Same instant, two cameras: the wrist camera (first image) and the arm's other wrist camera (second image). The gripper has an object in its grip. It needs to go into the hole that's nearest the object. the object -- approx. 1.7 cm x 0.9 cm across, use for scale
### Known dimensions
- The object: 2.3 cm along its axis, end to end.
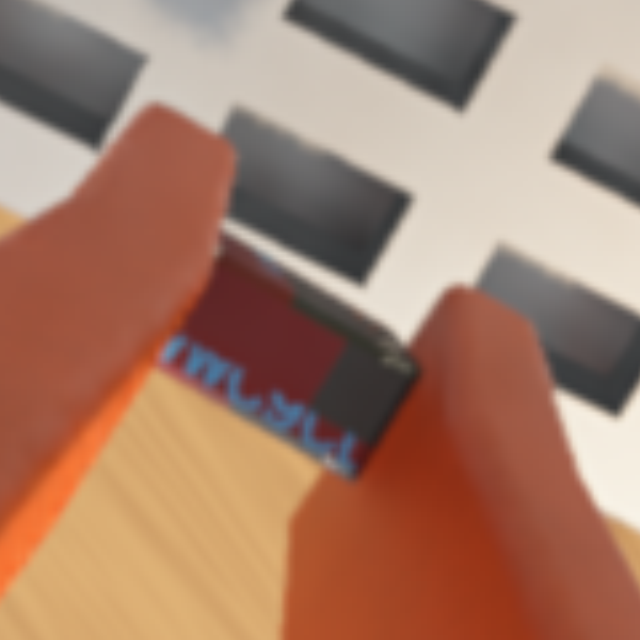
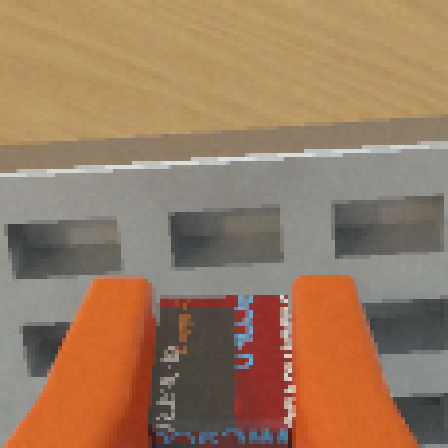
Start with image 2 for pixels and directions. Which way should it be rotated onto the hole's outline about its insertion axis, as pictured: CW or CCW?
CCW
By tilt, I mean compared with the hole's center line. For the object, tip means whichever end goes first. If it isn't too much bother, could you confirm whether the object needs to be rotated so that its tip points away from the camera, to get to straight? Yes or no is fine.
Yes
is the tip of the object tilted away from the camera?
no
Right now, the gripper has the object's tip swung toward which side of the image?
Left
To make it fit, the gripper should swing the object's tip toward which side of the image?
Right
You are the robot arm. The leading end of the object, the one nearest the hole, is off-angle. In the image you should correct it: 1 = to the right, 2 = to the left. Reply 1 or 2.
1
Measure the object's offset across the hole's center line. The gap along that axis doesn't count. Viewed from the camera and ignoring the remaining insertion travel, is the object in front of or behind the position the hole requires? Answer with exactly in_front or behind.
in_front
